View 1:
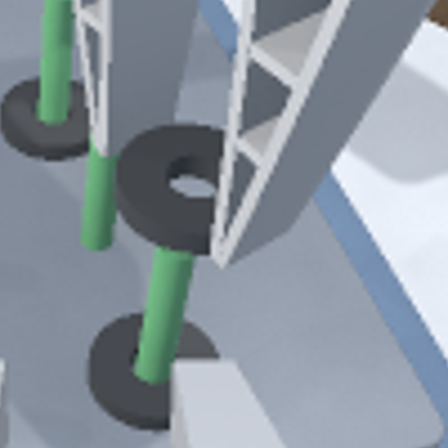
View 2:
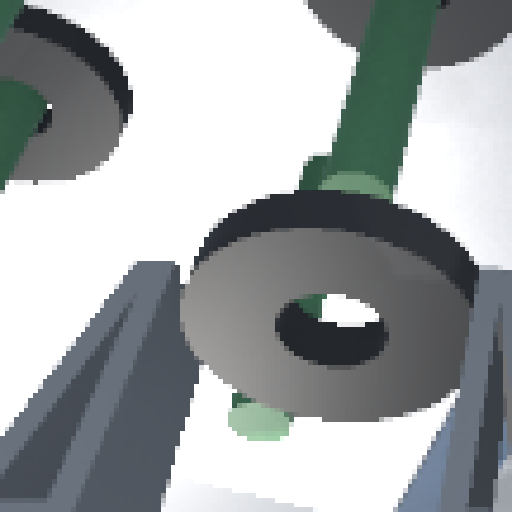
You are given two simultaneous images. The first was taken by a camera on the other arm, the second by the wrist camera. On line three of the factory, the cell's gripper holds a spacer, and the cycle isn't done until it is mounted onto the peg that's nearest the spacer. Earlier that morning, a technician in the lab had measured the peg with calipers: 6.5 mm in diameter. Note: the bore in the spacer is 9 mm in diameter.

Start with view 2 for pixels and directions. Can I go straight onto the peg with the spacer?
Yes. It's lined up and straight, so guide it straight on.
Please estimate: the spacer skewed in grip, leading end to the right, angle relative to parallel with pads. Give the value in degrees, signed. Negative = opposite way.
0
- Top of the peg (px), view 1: (177, 242)
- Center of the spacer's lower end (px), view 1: (191, 197)
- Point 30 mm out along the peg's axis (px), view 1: (203, 96)
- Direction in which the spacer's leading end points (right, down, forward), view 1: [-0.07, 0.78, 0.63]
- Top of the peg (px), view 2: (355, 198)
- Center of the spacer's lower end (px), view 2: (342, 289)
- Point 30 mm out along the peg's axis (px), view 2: (278, 493)
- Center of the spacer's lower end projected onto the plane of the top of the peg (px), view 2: (366, 197)
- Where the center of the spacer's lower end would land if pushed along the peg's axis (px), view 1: (182, 245)
